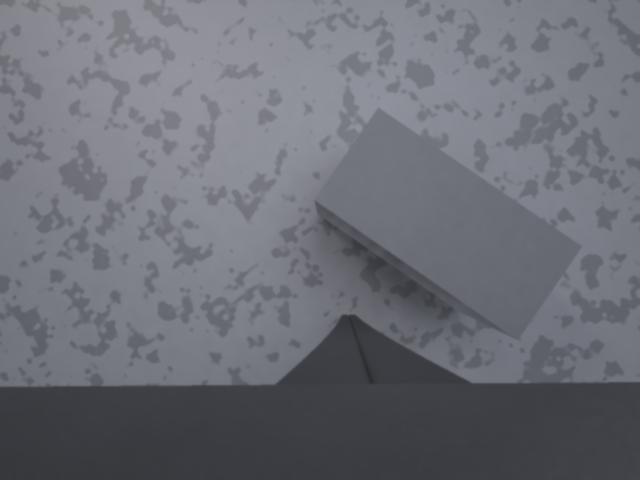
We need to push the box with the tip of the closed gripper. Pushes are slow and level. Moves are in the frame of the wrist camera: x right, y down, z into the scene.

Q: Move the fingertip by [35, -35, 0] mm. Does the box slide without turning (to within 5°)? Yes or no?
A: No
